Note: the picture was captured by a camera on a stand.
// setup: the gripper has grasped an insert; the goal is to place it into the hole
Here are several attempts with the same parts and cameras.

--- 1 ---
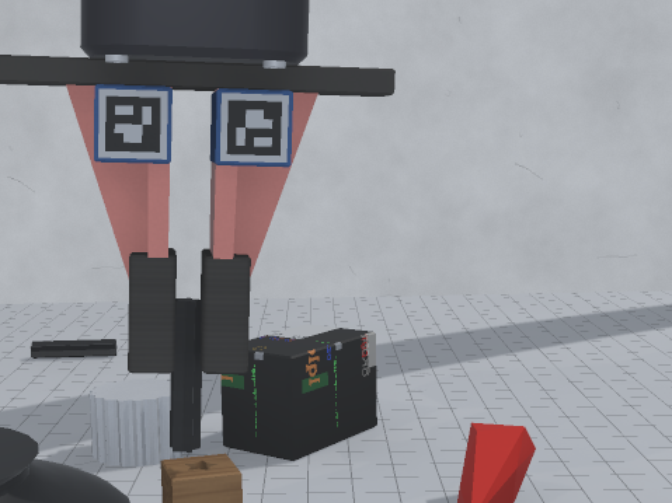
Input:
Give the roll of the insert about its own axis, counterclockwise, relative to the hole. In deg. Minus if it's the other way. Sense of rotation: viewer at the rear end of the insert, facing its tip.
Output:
-1
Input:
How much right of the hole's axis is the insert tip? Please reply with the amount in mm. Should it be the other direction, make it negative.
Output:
-4
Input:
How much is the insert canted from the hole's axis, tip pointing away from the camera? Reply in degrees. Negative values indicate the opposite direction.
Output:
-1
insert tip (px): [184, 449]
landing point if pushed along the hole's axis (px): [184, 470]

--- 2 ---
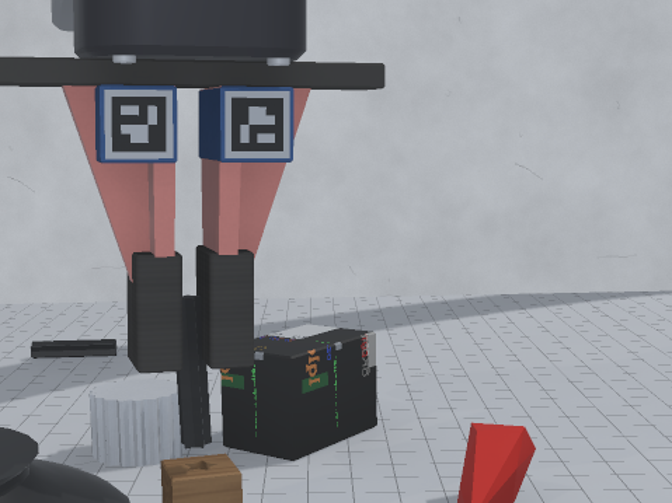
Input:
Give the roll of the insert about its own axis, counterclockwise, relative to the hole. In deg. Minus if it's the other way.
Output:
0
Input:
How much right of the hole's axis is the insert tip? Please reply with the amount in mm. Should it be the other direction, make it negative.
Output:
-1
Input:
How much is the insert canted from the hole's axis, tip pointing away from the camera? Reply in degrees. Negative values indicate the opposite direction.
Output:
0
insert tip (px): [195, 444]
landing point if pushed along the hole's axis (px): [196, 467]

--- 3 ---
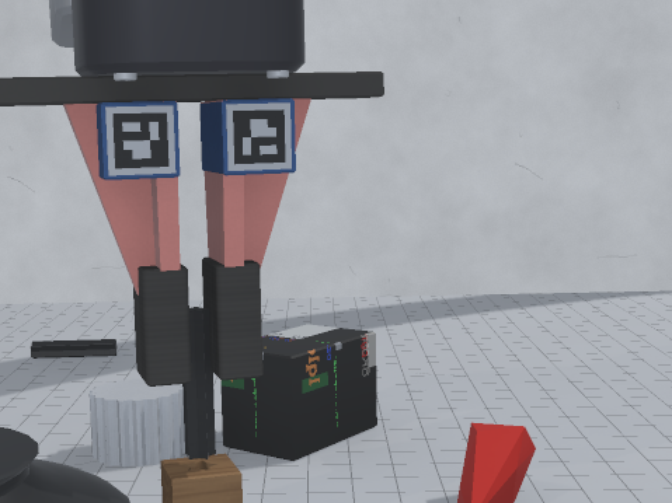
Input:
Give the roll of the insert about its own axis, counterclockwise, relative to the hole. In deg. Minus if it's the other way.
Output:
0
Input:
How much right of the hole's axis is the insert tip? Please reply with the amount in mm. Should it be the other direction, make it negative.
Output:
0
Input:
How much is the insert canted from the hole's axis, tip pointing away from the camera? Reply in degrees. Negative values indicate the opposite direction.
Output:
0
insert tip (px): [199, 455]
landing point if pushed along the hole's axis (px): [200, 465]

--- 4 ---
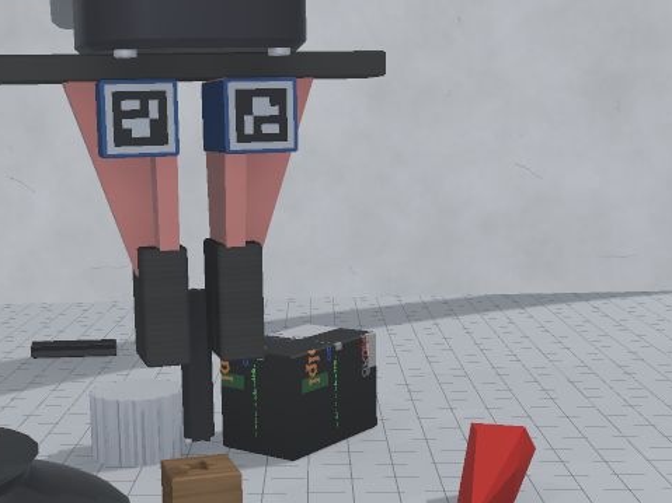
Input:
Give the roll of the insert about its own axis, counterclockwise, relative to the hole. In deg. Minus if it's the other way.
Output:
12
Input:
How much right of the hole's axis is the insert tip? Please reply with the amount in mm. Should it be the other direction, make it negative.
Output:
0
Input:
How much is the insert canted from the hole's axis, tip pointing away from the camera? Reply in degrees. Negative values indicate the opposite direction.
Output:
0
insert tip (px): [199, 438]
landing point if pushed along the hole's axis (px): [200, 467]

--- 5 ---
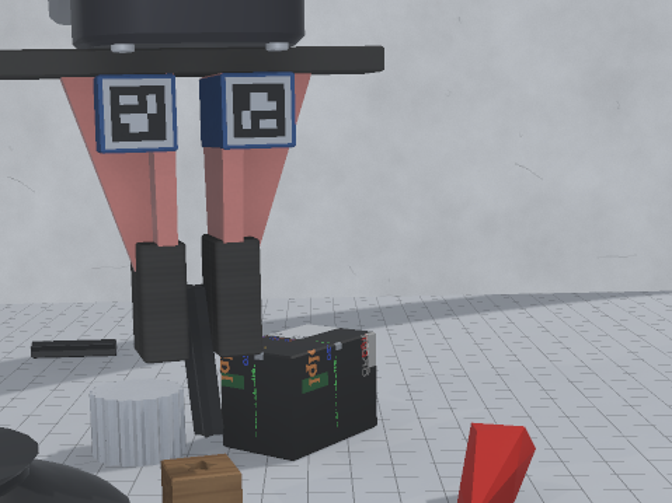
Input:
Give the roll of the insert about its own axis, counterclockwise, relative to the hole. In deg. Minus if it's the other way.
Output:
22
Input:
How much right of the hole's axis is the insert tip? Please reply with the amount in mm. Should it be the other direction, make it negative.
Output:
3
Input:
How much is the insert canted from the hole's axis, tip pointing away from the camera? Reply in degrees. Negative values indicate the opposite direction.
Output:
1
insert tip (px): [210, 433]
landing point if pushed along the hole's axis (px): [211, 466]

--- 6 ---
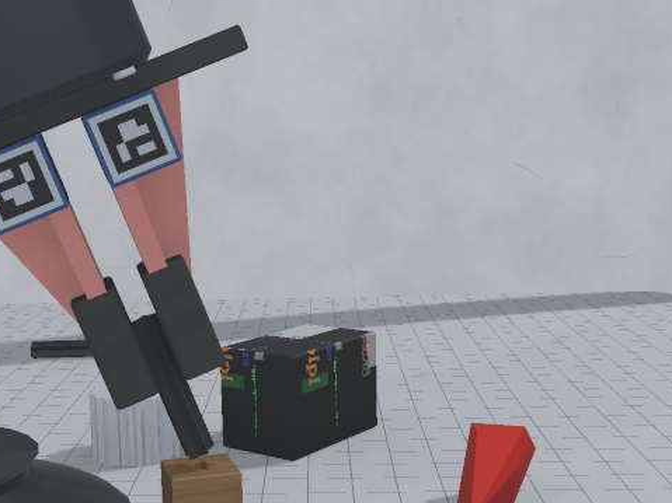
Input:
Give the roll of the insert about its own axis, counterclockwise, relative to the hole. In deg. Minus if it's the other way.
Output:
4
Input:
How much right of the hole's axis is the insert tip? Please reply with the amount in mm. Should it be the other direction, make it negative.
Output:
0
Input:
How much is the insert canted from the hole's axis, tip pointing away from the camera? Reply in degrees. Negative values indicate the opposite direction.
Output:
4
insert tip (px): [200, 452]
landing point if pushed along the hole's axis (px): [200, 465]

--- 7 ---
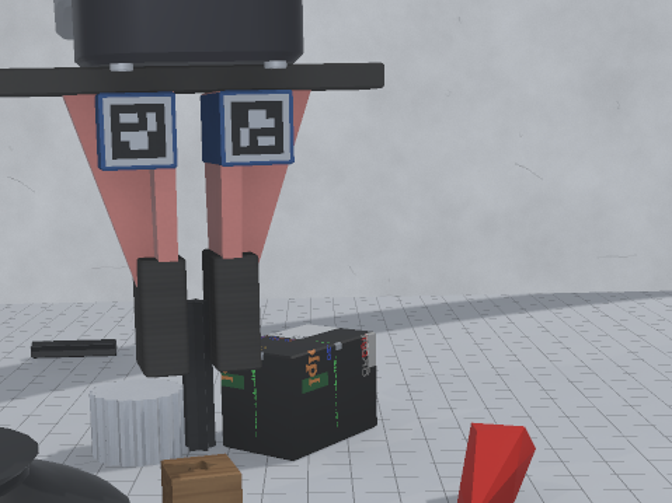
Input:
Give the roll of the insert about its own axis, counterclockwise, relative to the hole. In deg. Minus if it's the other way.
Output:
0
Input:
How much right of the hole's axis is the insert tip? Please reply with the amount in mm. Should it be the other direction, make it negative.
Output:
0
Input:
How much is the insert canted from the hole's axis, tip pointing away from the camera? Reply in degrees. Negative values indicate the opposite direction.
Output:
0
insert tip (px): [200, 447]
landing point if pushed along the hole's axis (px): [200, 465]

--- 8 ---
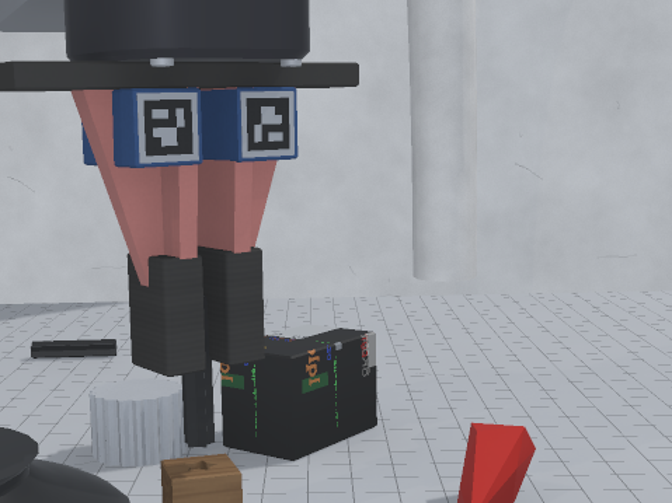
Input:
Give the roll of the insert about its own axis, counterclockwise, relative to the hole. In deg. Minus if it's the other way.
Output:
0
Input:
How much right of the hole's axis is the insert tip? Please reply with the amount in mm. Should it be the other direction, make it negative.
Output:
0
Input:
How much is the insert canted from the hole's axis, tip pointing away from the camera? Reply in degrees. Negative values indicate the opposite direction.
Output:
0
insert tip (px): [199, 444]
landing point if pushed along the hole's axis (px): [199, 465]
